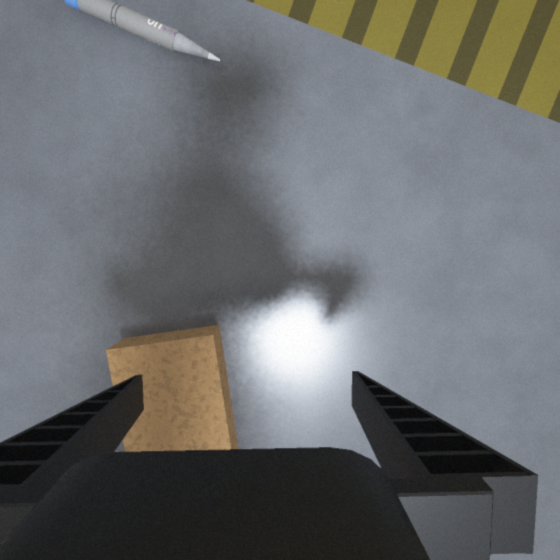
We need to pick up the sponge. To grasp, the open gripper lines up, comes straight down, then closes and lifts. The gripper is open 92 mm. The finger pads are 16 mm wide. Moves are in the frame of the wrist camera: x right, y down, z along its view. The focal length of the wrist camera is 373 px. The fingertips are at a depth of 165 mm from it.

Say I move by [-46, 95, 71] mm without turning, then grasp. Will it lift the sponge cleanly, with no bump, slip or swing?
No.
